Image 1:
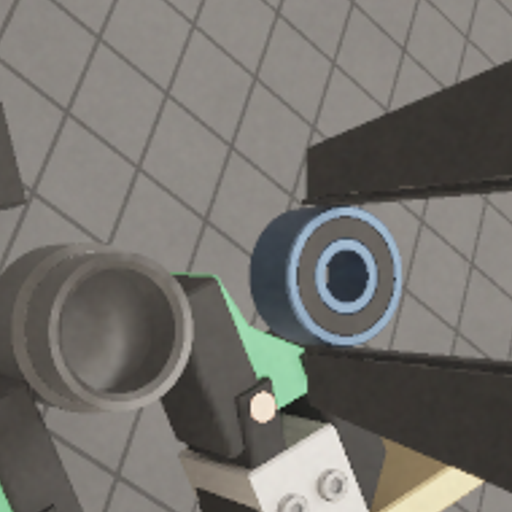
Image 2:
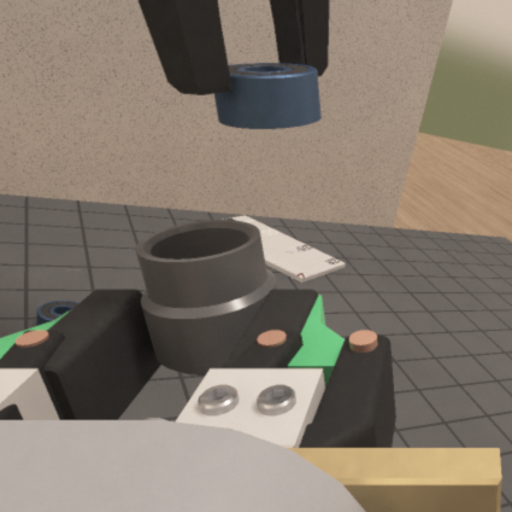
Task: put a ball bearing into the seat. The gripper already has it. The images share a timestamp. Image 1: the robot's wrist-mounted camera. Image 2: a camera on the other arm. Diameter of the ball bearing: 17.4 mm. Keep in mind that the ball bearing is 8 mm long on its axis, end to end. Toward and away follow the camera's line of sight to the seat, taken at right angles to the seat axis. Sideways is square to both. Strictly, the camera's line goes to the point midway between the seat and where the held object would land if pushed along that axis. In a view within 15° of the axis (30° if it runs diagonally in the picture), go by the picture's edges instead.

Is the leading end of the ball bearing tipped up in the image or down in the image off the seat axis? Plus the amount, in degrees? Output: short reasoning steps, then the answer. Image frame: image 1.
Leading end at [306, 275]
10 mm back along its center line: [356, 276]
If it were straight, that would be at [353, 275]
The difference has a component of 0.8 px down in the image
At about 8.29 px/mm, that's 0.8 / 8.29 = 0.1 mm
Its rear end leans asin(0.1 / 10) = 1° that way, so its leading end points up in the image
=> up, 1 degree

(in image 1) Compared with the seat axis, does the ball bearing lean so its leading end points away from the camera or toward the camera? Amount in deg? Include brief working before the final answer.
If it were straight, the ball bearing would be seen about 34° from end-on
It's seen about 36° from end-on
Its rear end leans 36 - 34 = 2° away from the camera, so its leading end points toward the camera
=> toward, 2 degrees

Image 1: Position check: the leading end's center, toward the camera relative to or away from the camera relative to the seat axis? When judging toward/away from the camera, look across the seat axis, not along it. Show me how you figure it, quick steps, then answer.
Image 1: leading end at [306, 275], seat at [122, 331]
Image 2: leading end at [271, 118], seat at [199, 239]
Let g be the gap along the axis, d the offset away from image 1's camera, and s the offset downward in image 1
s ≈ -8.5 mm
In image 1 it looks 22.7 mm out along the axis: 0.43 g + 0.9 d + 0.05 s = 22.7
In image 2 it looks 19.0 mm out along the axis: 0.94 g - 0.27 d - 0.19 s = 19.0
Solving: g = 22.8 mm, d = 14.8 mm
=> away
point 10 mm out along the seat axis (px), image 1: [155, 334]
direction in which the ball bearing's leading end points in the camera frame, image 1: [-0.39, 0.02, 0.92]
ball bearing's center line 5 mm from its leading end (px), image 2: [267, 88]
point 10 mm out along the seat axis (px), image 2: [188, 188]
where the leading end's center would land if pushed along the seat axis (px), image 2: [288, 238]
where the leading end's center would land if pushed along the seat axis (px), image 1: [217, 275]

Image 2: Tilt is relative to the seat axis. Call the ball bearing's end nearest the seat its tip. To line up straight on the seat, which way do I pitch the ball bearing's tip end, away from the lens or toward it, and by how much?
Toward the lens, 2°

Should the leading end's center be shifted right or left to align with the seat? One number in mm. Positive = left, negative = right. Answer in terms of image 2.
16.0

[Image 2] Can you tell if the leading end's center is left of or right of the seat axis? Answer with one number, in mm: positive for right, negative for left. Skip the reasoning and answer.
16.0
